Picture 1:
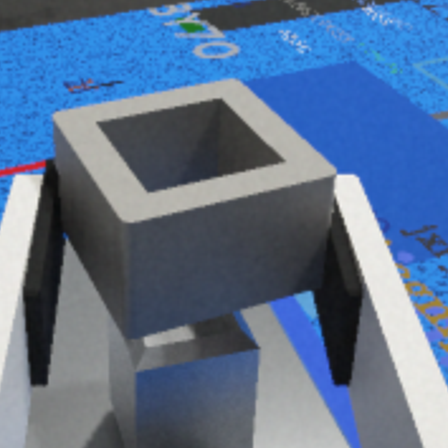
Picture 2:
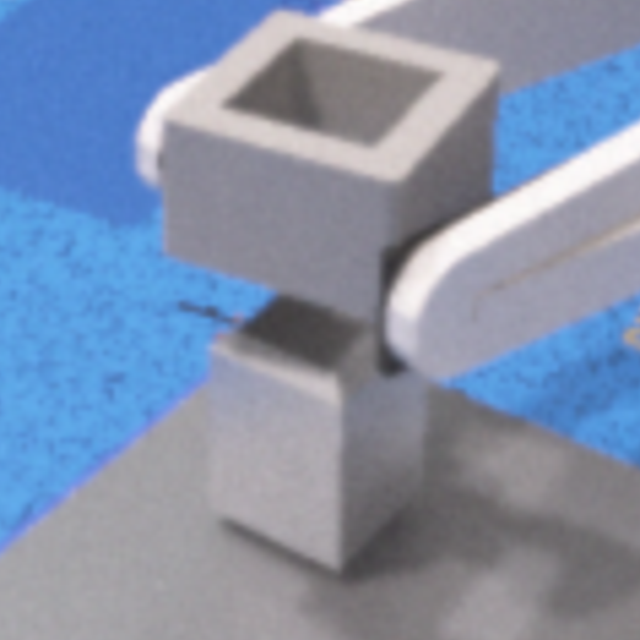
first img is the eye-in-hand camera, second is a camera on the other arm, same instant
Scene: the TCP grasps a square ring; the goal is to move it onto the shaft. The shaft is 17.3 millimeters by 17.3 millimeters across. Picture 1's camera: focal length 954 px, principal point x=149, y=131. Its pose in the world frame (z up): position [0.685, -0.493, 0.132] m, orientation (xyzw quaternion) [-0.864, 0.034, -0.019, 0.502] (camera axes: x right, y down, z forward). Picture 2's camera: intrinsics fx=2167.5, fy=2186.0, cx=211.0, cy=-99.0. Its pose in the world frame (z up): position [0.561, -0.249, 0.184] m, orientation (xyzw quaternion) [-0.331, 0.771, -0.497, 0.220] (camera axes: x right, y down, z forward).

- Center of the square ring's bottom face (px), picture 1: x=185, y=251
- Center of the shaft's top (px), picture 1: x=180, y=307
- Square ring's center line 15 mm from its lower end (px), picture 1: x=187, y=154
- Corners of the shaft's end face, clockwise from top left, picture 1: x=123, y=285, x=211, y=270, x=241, y=330, x=146, y=347
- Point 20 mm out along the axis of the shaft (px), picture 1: x=182, y=186
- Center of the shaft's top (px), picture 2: x=319, y=322
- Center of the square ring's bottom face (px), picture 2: x=331, y=228
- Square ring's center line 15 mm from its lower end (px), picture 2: x=333, y=105
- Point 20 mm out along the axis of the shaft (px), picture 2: x=321, y=162
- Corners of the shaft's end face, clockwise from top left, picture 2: x=233, y=330, x=303, y=273, x=403, y=314, x=336, y=374
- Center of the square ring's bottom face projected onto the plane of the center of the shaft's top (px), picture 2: x=330, y=314
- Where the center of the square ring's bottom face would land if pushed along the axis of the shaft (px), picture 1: x=183, y=316
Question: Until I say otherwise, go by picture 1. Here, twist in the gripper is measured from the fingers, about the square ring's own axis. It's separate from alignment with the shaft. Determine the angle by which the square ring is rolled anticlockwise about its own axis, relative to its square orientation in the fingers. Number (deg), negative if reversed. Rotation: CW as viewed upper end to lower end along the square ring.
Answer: 22
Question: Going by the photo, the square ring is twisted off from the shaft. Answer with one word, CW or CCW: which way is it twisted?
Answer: CCW
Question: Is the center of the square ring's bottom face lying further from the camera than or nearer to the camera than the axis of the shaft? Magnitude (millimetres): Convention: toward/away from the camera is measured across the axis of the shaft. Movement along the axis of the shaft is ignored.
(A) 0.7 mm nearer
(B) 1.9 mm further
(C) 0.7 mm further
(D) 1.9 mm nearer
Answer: D
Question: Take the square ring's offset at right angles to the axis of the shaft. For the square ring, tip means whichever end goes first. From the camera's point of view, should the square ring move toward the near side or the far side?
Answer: Toward the far side.
